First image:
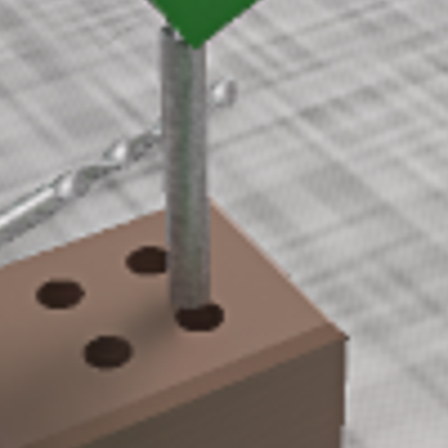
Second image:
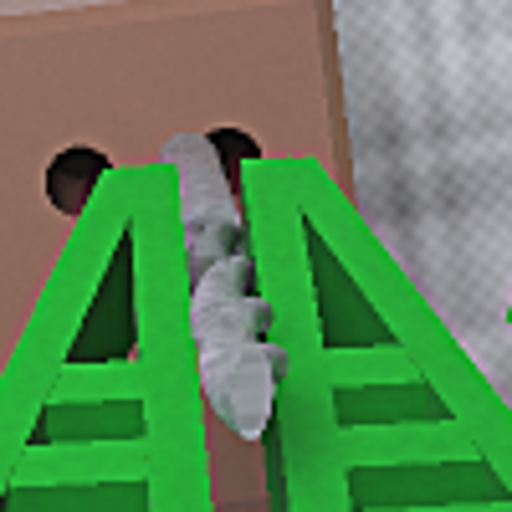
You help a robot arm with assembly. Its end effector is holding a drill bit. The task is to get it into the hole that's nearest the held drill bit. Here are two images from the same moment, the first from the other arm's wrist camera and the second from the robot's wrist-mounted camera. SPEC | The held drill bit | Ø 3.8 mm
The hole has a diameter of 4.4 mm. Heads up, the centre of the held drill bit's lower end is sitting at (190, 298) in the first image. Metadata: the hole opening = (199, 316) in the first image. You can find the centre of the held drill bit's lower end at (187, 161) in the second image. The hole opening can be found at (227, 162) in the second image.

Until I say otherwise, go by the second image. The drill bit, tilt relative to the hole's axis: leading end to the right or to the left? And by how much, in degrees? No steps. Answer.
0 degrees

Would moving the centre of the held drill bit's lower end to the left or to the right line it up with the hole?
right

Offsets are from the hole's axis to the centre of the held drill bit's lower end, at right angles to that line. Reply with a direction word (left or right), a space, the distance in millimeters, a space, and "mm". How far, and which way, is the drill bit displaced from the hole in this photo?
left 2.5 mm
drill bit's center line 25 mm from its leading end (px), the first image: (182, 59)
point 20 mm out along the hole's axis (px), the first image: (195, 129)
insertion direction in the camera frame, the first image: [-0.01, 0.75, 0.67]
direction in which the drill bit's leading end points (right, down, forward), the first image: [-0.01, 0.75, 0.67]
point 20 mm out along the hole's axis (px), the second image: (247, 218)
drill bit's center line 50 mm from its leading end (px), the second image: (235, 331)
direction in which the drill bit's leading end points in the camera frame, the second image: [-0.05, 0.01, 1.00]
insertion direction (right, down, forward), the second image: [-0.05, 0.01, 1.00]
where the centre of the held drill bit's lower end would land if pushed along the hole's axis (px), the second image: (187, 161)
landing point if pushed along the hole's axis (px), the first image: (190, 299)

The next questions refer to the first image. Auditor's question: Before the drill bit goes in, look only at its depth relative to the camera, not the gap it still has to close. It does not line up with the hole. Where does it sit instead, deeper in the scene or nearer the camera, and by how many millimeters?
Deeper in the scene, 2.4 mm

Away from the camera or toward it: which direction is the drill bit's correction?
Toward the camera.
